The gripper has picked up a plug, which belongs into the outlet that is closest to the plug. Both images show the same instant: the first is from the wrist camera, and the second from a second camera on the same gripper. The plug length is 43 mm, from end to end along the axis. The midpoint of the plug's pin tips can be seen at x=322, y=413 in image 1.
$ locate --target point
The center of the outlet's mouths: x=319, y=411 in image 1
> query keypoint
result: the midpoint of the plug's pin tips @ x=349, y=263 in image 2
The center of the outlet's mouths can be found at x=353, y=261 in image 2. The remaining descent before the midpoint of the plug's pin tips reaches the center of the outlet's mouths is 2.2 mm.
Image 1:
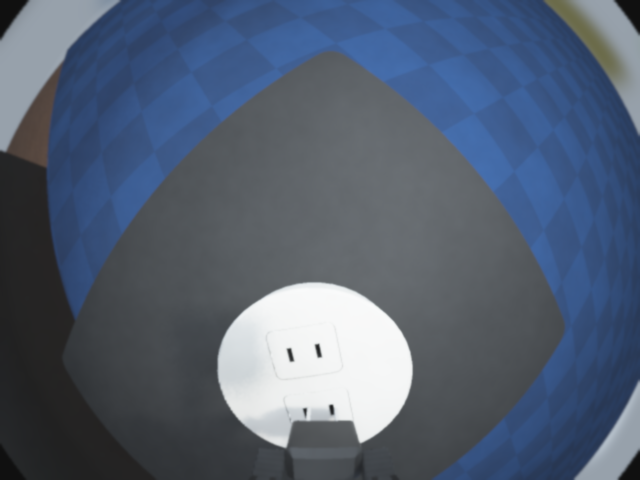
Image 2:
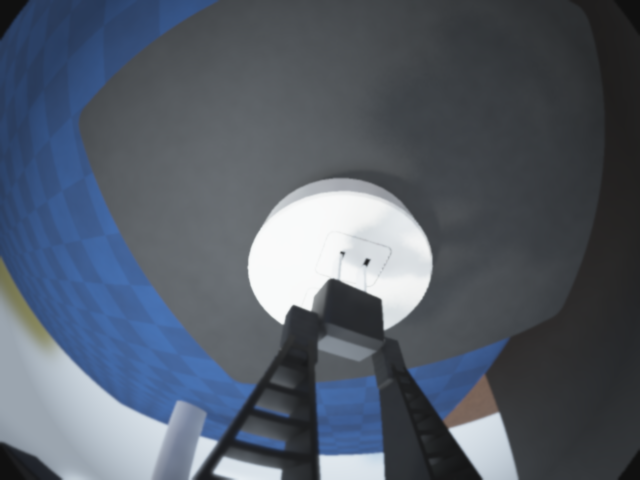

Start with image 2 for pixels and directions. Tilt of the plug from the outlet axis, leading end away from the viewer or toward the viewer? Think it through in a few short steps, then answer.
Leading end at x=349, y=263
30 mm back along its center line: x=346, y=318
If it were straight, that would be at x=354, y=311
The difference has a component of 6.5 px away from the viewer
At about 1.82 px/mm, that's 6.5 / 1.82 = 3.6 mm
Its tail end leans asin(3.6 / 30) = 7° that way, so its leading end points toward the viewer
Answer: Toward
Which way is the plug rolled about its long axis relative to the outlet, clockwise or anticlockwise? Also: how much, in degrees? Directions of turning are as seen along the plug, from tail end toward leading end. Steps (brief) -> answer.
Across its leading end, its midline runs from x=336, y=257 to x=362, y=269
Matched to the outlet, that would run from x=335, y=259 to x=363, y=267
So it's rolled about 11° clockwise
Answer: Clockwise, 11°
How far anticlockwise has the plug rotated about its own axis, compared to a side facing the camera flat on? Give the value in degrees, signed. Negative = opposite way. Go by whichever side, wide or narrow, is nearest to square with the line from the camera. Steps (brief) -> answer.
Across its leading end, its midline runs from x=336, y=257 to x=362, y=269
Square to the camera, that would run from x=334, y=263 to x=365, y=264
So it's rolled about 30° clockwise
Answer: -30
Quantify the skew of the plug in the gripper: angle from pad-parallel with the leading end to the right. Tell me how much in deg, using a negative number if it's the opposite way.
1
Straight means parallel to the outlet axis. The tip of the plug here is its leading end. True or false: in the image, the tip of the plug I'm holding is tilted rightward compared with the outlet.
True
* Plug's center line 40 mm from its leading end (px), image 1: x=323, y=463
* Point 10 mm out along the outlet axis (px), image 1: x=319, y=423
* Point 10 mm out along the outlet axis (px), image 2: x=354, y=274
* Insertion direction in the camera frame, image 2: [0.04, -0.50, 0.87]
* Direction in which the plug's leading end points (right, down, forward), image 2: [0.12, -0.61, 0.79]
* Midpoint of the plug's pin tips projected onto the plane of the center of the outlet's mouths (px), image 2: x=349, y=260
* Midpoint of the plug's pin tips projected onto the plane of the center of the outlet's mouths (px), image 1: x=322, y=410
